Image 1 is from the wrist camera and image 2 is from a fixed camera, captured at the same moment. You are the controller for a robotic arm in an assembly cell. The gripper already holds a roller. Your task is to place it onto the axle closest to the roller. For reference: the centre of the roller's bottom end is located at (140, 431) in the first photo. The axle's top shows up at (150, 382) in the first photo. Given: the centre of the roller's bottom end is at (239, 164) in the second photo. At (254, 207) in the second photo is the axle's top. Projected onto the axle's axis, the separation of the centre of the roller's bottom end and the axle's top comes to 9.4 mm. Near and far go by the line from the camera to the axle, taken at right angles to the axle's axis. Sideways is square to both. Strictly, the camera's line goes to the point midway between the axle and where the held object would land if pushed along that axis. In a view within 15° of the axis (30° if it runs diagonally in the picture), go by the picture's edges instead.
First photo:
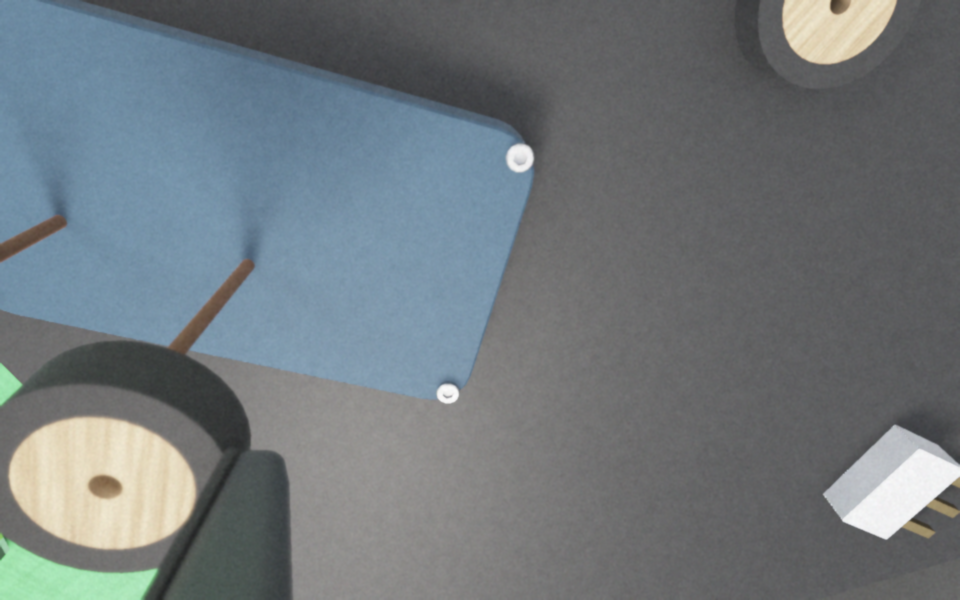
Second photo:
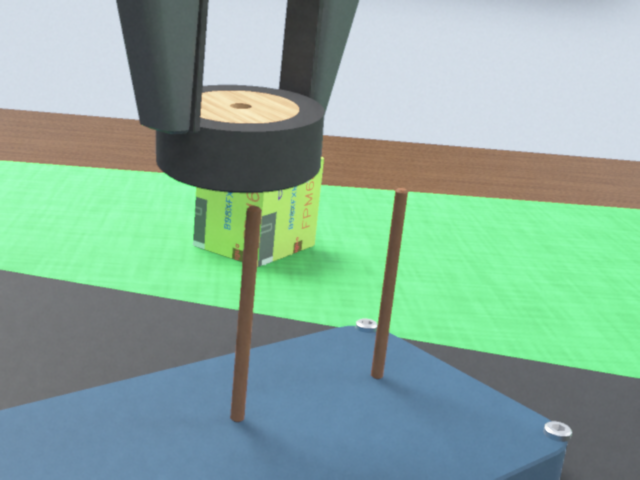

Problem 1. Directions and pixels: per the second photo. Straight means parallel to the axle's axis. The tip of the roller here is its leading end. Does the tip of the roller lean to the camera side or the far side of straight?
It leans to the far side, by 6.0°.
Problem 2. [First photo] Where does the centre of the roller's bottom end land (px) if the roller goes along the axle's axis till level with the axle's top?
(165, 399)
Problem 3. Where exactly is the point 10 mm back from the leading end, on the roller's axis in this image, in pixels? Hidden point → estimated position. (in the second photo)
(240, 122)
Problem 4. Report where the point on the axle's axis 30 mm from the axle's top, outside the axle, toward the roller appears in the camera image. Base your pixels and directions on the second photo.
(265, 75)
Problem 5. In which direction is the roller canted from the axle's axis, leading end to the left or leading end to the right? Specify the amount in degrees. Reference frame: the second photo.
2.2 degrees right
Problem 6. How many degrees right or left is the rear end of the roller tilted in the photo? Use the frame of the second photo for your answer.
2.2° left.
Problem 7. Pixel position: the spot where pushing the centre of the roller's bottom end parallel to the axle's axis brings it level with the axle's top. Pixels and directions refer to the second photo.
(236, 204)
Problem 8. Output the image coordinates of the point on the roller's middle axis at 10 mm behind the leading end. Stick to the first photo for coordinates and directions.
(115, 470)
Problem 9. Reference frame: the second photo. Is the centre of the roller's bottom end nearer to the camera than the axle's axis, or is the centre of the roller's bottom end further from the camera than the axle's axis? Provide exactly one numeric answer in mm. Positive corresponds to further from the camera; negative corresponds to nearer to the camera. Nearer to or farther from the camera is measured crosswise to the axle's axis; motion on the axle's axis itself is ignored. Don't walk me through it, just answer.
1.1
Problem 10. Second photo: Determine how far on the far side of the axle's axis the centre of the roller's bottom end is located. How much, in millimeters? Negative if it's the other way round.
1.1
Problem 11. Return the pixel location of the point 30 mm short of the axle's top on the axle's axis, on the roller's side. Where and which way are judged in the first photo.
(46, 506)
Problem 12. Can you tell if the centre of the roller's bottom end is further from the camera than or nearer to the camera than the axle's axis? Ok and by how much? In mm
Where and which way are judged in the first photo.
1.8 mm further
